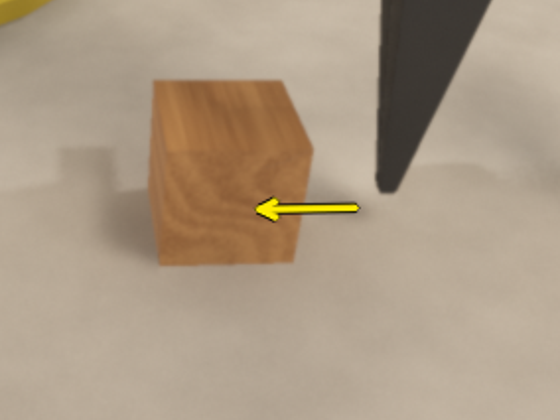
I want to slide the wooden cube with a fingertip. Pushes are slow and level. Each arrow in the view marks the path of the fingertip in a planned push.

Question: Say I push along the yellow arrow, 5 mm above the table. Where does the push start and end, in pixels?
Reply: From [355, 207] to [259, 209]

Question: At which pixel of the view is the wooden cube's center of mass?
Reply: [222, 170]

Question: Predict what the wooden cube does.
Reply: It slides along with almost no turn.
